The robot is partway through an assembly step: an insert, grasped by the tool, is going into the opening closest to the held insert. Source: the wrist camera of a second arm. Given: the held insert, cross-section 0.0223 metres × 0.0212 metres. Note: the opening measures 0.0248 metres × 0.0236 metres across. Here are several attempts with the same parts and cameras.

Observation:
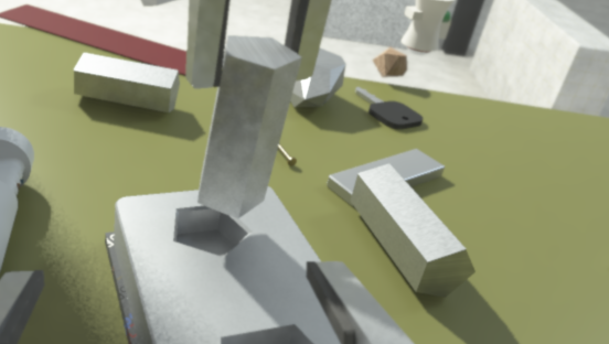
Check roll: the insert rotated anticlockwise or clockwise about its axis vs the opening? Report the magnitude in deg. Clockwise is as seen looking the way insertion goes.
4° clockwise
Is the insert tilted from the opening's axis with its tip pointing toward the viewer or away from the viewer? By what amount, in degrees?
1° away
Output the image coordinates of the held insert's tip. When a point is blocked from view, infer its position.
(228, 194)
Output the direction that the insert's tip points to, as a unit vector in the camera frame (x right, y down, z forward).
[-0.15, 0.85, 0.50]

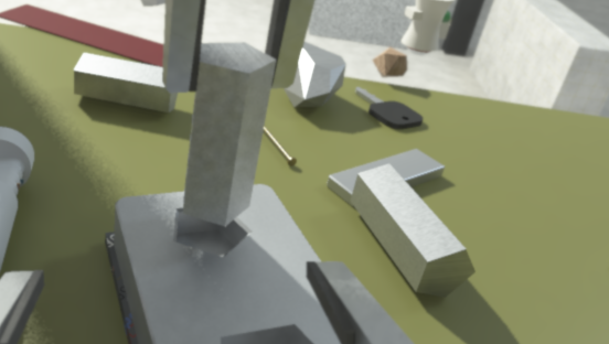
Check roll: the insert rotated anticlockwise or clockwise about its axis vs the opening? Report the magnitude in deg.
0°
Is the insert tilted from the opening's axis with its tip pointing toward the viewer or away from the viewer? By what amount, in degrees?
0°
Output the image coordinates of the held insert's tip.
(213, 202)
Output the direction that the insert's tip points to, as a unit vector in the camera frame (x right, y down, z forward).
[-0.10, 0.87, 0.47]

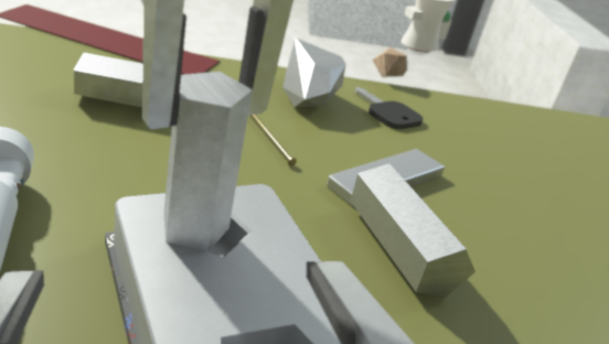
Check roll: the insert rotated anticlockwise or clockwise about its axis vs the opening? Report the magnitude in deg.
7° anticlockwise
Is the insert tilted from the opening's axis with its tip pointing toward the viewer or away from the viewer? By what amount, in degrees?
1° away
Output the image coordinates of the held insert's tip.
(193, 227)
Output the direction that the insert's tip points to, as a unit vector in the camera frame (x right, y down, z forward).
[-0.10, 0.87, 0.48]

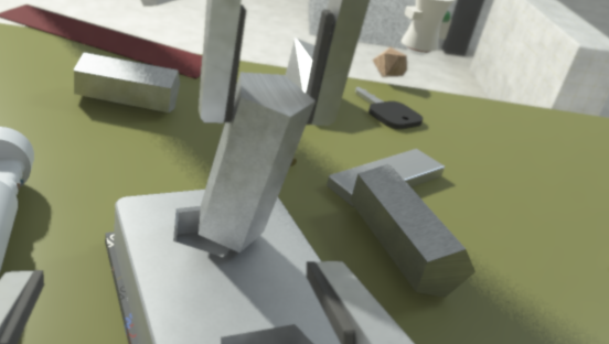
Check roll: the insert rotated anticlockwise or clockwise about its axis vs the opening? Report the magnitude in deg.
1° clockwise
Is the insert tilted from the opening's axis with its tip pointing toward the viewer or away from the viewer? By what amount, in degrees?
4° away
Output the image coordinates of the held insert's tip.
(228, 224)
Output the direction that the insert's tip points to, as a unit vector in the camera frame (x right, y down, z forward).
[-0.22, 0.82, 0.54]

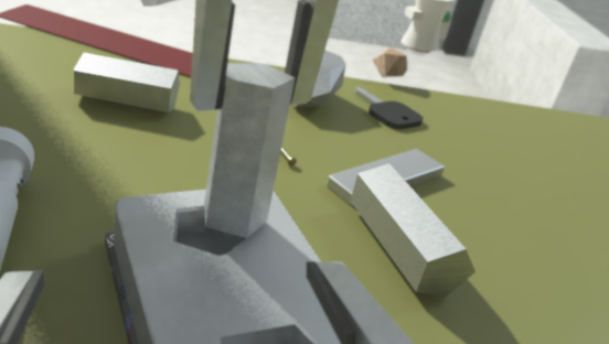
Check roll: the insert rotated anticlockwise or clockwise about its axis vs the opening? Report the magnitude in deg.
2° anticlockwise
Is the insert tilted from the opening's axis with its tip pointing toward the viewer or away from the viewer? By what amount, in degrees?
5° toward
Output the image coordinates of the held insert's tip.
(232, 217)
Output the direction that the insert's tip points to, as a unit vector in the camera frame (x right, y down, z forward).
[-0.11, 0.91, 0.39]

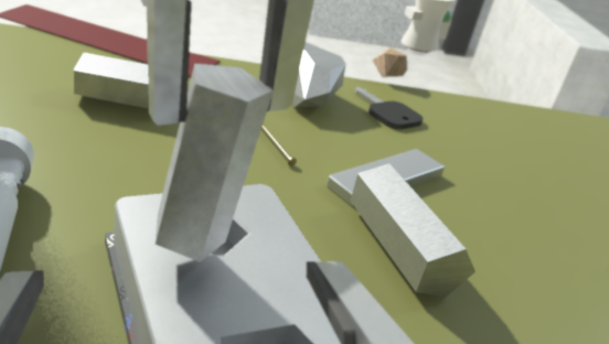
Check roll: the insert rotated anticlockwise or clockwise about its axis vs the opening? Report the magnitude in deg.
2° anticlockwise
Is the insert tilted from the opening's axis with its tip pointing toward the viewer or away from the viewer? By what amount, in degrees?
3° toward
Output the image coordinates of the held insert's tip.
(187, 235)
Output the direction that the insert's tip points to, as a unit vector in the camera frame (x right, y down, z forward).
[-0.23, 0.87, 0.43]

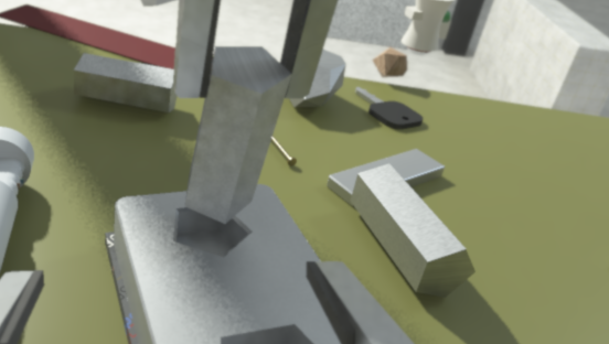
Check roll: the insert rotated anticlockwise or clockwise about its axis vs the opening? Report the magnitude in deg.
3° clockwise
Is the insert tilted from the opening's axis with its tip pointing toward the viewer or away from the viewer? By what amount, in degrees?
11° away
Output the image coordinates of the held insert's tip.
(216, 195)
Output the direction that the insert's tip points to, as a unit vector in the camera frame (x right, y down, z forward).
[-0.15, 0.76, 0.63]
